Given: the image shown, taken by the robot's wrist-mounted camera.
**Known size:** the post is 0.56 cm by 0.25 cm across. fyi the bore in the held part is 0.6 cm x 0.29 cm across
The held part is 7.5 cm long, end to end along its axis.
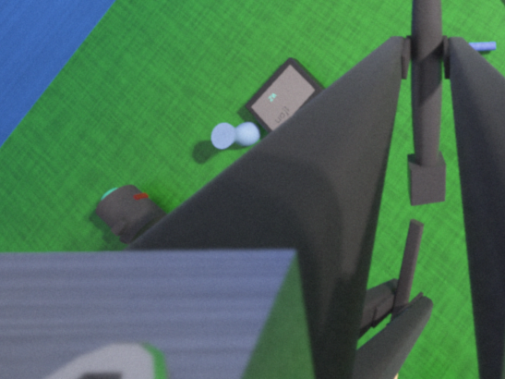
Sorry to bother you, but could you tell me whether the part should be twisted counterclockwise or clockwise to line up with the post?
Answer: Clockwise

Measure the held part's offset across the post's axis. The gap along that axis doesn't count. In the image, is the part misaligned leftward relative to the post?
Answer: No

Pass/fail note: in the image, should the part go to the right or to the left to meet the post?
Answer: To the left

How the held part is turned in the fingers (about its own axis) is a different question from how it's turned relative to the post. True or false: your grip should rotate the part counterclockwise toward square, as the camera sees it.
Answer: False

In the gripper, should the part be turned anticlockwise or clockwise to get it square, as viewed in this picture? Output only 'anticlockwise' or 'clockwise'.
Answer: clockwise

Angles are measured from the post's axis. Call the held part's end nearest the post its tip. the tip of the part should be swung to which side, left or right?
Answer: left

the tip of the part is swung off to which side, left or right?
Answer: right

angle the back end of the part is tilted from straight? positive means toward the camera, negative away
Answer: +15°

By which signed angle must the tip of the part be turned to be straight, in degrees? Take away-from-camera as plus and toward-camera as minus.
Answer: -15°

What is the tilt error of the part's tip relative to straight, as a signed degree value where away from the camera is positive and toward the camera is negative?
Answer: +15°

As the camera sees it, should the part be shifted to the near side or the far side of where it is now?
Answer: the near side

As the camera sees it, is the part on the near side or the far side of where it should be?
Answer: the far side

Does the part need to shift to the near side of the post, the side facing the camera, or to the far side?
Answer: near
